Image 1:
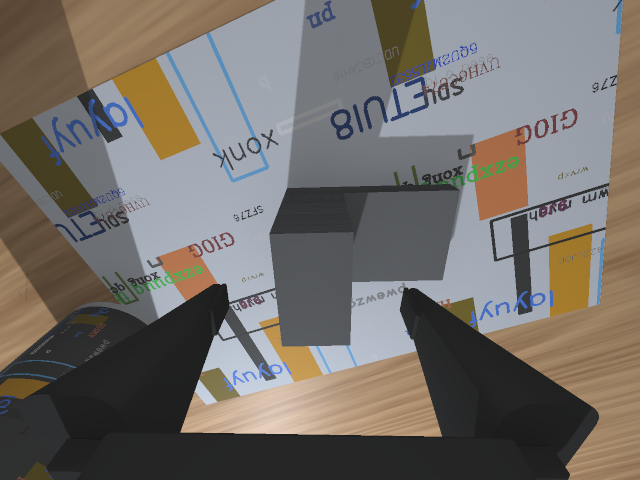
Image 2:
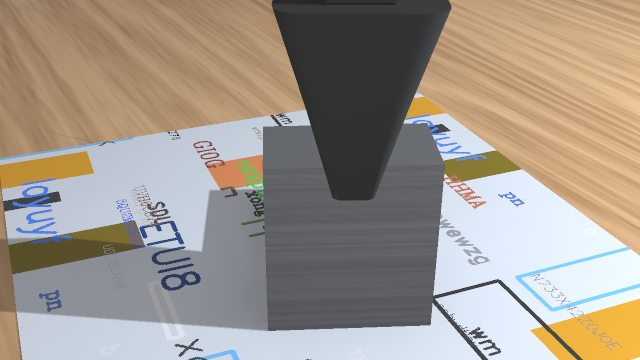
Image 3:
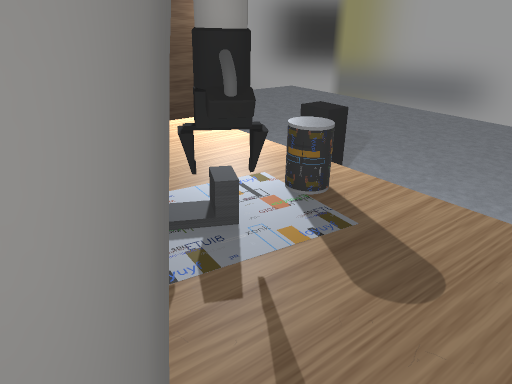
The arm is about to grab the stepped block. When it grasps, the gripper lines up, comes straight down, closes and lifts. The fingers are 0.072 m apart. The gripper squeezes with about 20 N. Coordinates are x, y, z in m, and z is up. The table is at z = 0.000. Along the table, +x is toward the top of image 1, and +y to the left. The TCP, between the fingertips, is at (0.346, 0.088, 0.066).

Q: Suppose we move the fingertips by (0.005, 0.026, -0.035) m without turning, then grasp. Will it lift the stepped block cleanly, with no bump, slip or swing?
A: No.

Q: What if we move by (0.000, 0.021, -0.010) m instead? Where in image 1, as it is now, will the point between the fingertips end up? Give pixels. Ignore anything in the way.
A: (267, 283)

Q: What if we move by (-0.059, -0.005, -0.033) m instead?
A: (324, 341)

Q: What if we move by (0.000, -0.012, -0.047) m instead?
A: (337, 245)

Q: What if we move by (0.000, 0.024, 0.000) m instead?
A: (256, 297)
